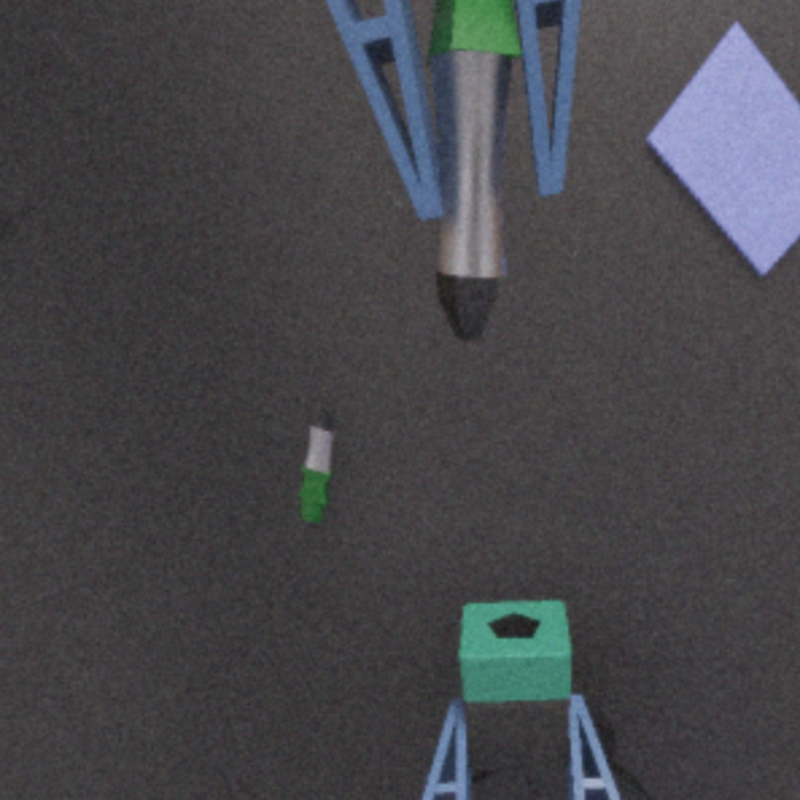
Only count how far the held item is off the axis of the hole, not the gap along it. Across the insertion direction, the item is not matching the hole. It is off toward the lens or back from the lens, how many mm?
Back from the lens, 2.2 mm.
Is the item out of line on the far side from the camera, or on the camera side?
On the far side from the camera, 2.2 mm.
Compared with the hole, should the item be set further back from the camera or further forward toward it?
Further forward
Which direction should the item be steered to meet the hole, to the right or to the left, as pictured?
It should be steered to the right.
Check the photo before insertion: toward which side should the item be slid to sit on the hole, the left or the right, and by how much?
The right, 4.6 mm
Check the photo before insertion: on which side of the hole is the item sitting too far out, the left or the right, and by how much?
The left, 4.6 mm
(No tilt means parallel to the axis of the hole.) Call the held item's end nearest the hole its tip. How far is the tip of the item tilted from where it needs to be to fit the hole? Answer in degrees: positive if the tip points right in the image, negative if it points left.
-4°
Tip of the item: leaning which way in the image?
Left
